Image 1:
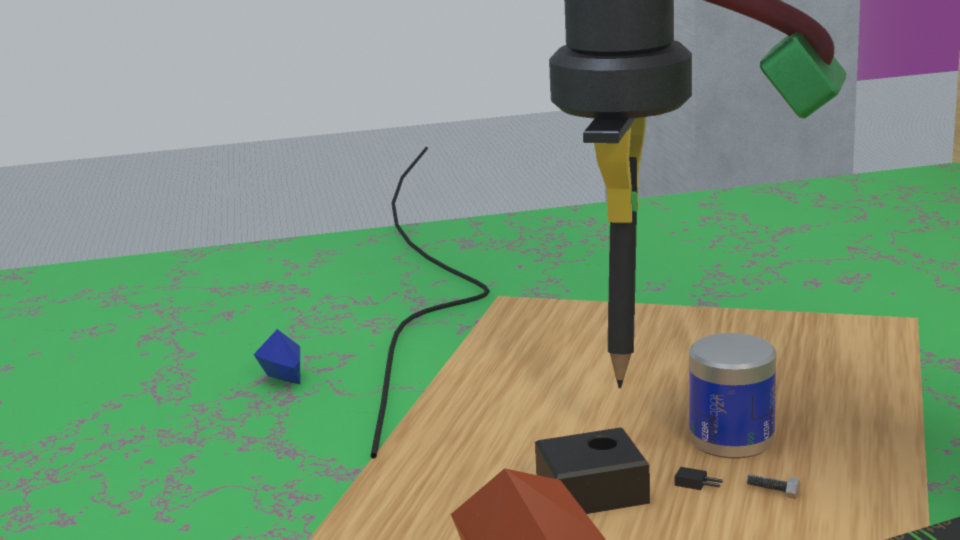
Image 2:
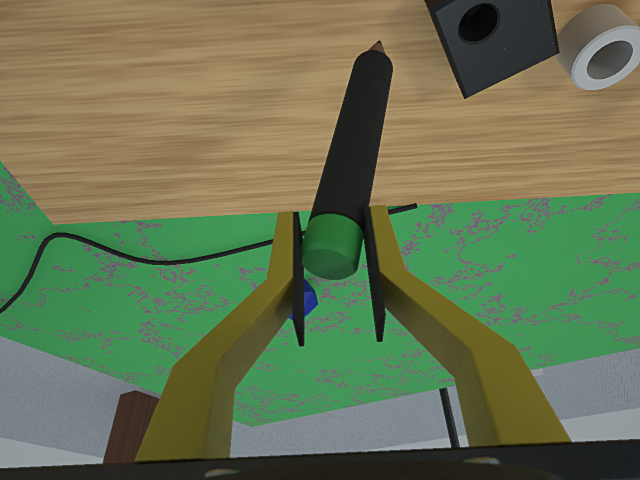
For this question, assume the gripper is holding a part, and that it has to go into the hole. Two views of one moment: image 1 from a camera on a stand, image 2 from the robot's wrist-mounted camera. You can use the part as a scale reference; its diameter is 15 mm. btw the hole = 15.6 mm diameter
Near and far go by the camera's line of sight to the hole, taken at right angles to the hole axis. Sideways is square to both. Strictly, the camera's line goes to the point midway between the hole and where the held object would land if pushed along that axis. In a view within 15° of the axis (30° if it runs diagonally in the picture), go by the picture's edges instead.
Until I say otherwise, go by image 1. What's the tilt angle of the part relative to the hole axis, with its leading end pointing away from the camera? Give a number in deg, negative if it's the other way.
-13

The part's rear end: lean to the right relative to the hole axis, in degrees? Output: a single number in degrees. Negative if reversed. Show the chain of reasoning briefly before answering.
Leading end at (619, 388)
50 mm back along its center line: (621, 301)
If it were straight, that would be at (617, 306)
The difference has a component of 4.1 px to the right
At about 1.8 px/mm, that's 4.1 / 1.8 = 2.3 mm
Its rear end leans asin(2.3 / 50) = 3° that way, so its leading end points to the left
Answer: +3

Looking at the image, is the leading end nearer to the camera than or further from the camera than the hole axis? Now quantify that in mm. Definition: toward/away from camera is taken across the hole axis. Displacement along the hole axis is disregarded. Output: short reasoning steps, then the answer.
Image 1: leading end at (619, 388), hole at (602, 442)
Image 2: leading end at (379, 42), hole at (479, 24)
Let g be the gap along the axis, d the offset away from image 1's camera, and s the offset to the right in image 1
s ≈ 10.3 mm
In image 1 it looks 30.4 mm out along the axis: 0.89 g + 0.46 d = 30.4
In image 2 it looks -33.1 mm across the axis (right is positive): -0.89 d + 0.46 s = -33.1
Solving: g = 12.2 mm, d = 42.5 mm
Answer: further, 42.5 mm
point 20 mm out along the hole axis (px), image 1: (601, 409)
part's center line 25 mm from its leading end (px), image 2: (371, 75)
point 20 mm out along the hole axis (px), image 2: (492, 47)
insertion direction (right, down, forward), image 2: [-0.03, -0.78, 0.63]
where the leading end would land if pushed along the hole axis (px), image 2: (375, 28)
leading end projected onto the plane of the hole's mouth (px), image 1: (620, 407)
